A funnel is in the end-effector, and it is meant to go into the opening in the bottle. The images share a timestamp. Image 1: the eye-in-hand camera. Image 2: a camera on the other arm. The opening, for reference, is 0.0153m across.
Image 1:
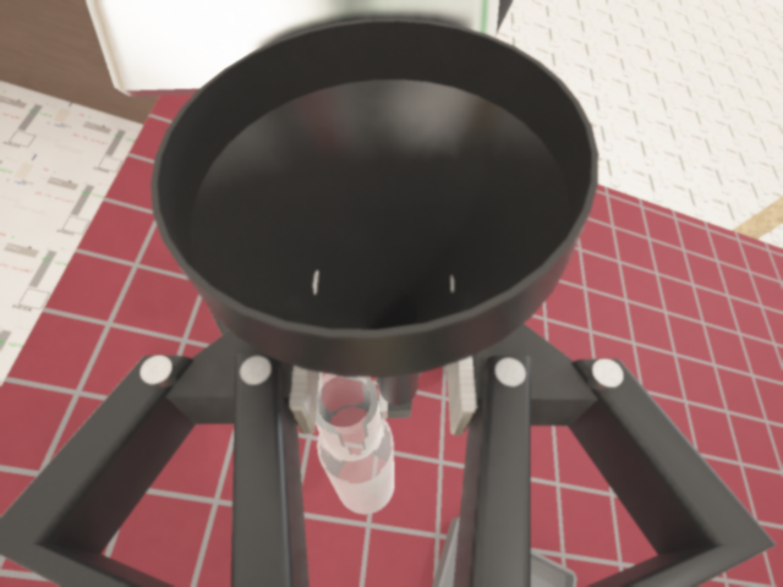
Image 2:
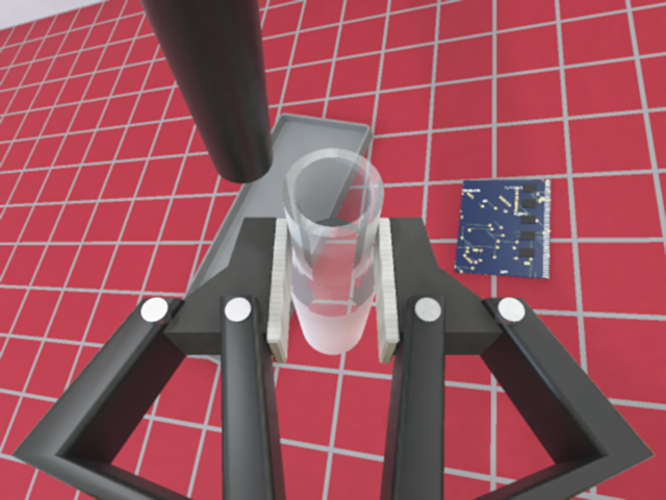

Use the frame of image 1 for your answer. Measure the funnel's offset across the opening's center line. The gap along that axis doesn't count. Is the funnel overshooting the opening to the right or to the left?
right

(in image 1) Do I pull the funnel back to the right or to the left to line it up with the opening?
left

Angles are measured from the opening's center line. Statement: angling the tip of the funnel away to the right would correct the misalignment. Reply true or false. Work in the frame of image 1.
false
